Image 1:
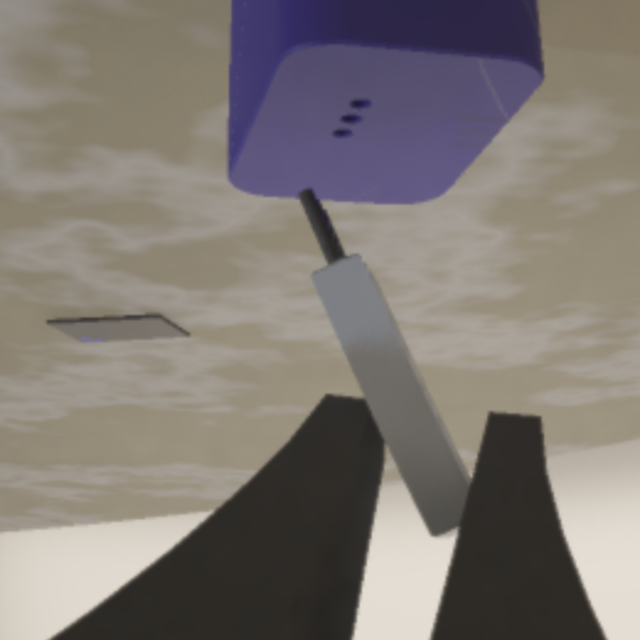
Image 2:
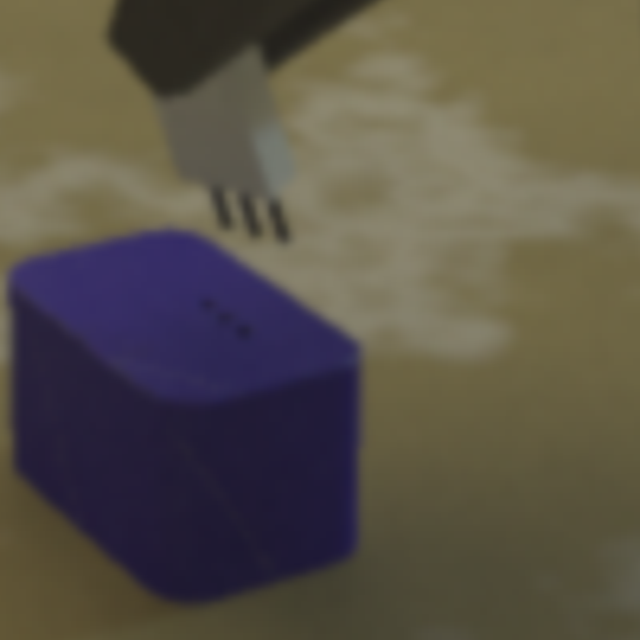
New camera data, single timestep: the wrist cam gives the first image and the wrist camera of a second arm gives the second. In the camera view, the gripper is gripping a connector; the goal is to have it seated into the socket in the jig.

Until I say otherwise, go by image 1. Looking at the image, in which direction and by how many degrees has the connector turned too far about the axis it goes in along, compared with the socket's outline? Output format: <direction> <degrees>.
counterclockwise 23
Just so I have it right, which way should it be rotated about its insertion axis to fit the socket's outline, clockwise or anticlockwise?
Clockwise
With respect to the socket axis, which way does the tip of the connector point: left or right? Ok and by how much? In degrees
21 degrees left
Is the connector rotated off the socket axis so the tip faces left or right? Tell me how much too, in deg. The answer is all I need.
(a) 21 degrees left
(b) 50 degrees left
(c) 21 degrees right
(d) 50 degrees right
a
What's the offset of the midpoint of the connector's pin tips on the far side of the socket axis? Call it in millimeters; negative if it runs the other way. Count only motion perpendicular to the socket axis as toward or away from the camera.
-1
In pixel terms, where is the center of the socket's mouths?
x=351, y=119
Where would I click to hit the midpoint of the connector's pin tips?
x=312, y=202
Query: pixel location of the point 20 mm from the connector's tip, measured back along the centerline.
x=404, y=407
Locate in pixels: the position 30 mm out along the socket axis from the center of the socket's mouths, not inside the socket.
x=365, y=444
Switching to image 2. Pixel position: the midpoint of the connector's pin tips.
x=256, y=233
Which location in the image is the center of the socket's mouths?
x=224, y=317
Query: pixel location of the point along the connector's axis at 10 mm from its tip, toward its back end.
x=231, y=158
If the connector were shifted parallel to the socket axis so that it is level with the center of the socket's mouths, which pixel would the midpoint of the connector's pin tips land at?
x=255, y=308
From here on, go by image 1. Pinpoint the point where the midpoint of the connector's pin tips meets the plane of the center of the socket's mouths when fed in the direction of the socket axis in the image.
x=311, y=116
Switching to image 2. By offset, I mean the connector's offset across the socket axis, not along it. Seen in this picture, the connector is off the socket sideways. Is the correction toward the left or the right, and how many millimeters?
Toward the left, 3 mm
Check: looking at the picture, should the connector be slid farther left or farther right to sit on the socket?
Farther left
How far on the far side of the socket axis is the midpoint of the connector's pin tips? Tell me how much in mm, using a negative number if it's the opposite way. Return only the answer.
2
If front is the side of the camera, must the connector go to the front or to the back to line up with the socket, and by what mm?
To the front, 2 mm.
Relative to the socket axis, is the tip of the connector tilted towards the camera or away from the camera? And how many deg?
15 degrees away
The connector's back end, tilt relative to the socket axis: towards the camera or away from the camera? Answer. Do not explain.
towards
